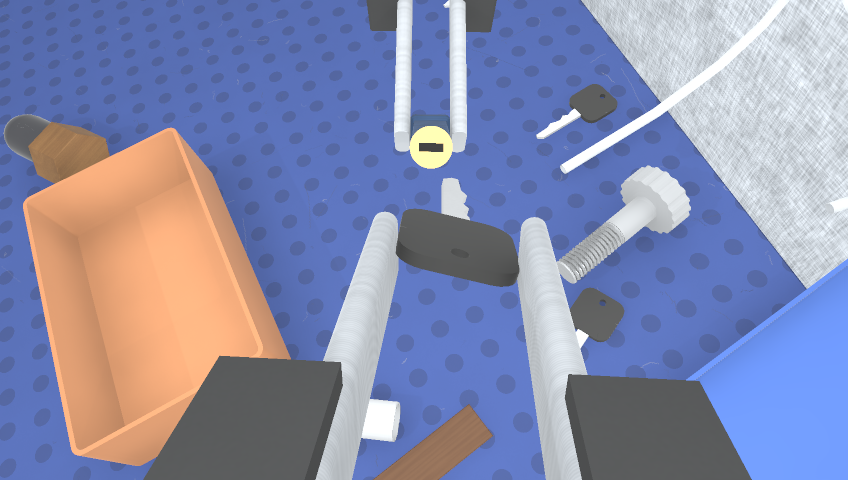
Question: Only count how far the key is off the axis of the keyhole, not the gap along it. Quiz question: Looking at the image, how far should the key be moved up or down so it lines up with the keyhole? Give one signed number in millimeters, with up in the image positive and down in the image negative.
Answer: +8.8 mm

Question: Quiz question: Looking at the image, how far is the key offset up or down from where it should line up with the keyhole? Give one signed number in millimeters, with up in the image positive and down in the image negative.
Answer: -8.8 mm

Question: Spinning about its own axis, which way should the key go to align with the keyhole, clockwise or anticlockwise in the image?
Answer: It should go anticlockwise.

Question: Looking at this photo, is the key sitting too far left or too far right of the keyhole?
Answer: It's sitting too far right.

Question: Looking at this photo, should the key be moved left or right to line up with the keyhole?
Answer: It should be moved left.

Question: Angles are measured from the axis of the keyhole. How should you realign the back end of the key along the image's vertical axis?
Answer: Tilt it up

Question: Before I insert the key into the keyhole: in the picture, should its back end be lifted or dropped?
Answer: Lifted

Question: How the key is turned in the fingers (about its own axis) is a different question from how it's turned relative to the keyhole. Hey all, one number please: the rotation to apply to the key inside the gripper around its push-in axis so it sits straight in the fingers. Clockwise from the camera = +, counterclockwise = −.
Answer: -13.1°

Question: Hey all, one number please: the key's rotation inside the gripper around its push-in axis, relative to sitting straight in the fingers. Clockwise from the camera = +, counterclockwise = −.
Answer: 13.1°

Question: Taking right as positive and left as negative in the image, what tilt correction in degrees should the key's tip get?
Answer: -1.8°
